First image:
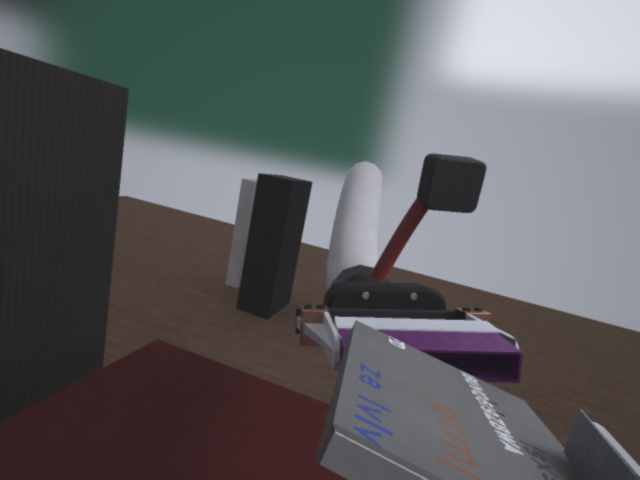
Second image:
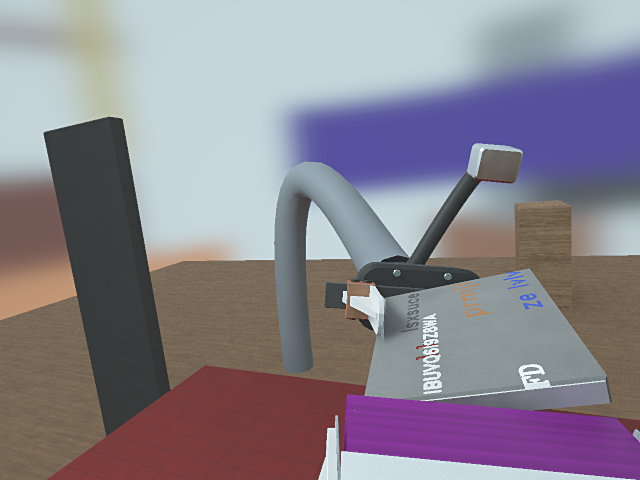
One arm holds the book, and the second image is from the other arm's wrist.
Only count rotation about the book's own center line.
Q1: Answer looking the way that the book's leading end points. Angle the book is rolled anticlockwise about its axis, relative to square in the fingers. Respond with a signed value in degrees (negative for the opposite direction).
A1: -22.0
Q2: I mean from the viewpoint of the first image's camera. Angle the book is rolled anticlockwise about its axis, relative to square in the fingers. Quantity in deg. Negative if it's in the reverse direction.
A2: -22.0
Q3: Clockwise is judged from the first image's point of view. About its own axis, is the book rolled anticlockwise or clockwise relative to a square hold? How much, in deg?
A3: clockwise, 22.0°
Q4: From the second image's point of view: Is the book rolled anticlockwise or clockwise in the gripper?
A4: anticlockwise
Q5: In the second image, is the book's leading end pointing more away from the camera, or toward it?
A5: toward
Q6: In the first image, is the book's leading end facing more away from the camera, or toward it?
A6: away
